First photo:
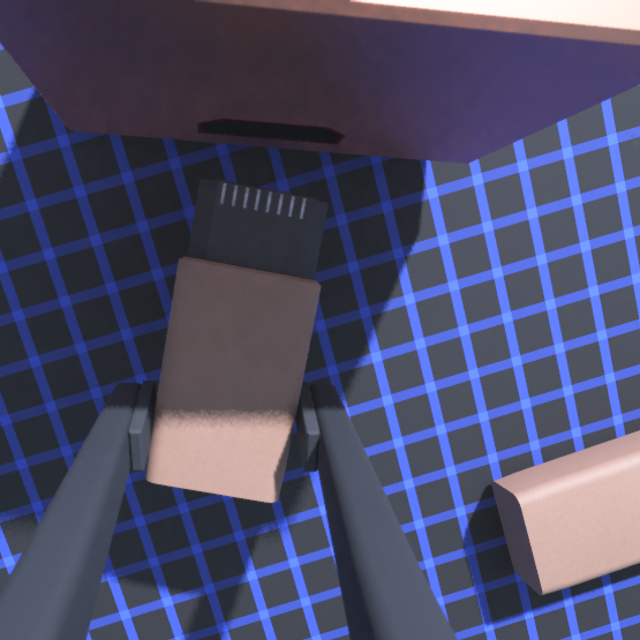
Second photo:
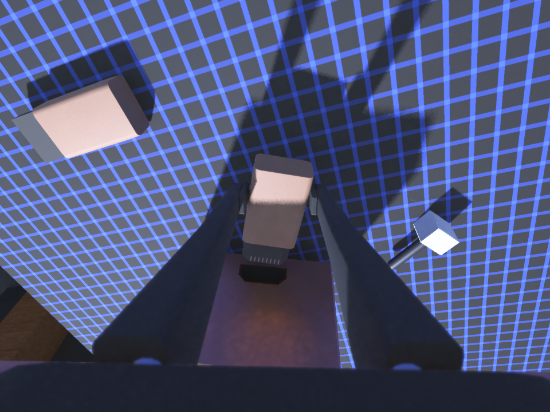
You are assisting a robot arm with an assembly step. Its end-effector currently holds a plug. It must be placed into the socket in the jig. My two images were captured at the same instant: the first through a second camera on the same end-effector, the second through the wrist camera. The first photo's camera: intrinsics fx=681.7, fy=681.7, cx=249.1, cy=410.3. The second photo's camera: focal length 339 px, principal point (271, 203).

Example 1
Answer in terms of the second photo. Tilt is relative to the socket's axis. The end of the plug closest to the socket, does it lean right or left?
It leans left.
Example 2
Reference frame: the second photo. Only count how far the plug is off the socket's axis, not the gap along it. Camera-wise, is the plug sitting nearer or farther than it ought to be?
farther
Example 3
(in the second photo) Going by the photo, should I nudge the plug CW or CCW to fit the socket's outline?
Nudge it 3° CW.
